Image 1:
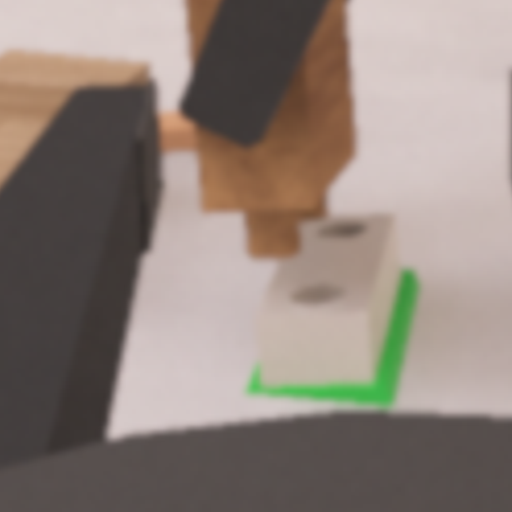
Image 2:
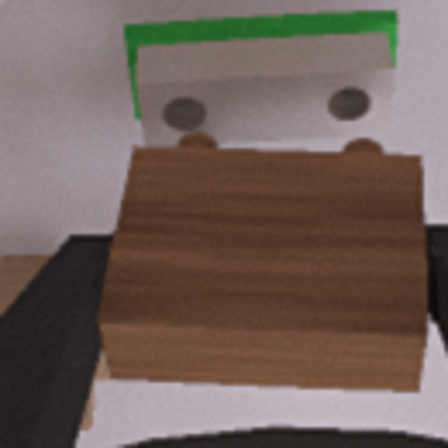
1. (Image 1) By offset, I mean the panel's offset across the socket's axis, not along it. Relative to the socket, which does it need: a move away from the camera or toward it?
away
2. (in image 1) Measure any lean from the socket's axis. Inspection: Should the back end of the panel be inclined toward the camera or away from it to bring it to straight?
The back end should be inclined 8° toward the camera.
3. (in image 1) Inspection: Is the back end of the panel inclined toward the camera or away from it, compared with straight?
The back end is inclined 8° away from the camera.
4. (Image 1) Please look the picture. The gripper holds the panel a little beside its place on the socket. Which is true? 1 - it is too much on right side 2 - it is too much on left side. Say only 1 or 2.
2
